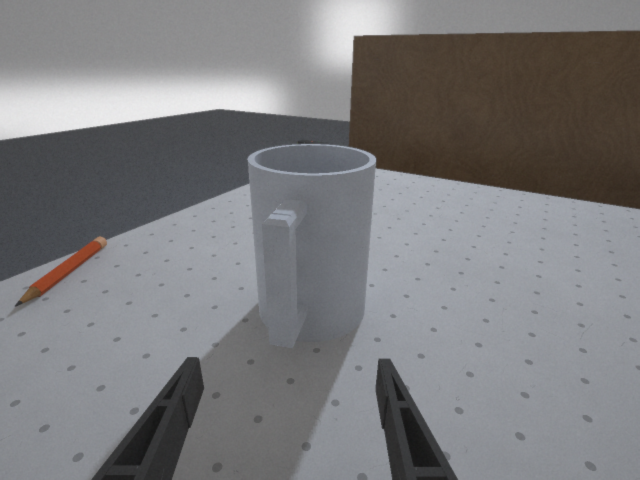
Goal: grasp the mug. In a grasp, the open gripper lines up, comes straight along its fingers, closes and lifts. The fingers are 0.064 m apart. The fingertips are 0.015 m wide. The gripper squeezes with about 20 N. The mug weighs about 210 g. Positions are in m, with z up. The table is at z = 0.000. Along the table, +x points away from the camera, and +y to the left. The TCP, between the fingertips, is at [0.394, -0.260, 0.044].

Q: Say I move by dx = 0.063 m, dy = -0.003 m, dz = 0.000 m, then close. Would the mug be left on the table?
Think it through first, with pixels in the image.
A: Open fingertips: [242, 279] and [366, 280]
Their height above the table: 0.044 m
Way in: clear.
The fingers overlap it by 0.024 m from their tips.
Width at the pads: 0.012 m
Once gripped, the pads press on it head-on.
Weight: about 210 g
Center of mass: [309, 252]
The pads can hold that.
Answer: No.
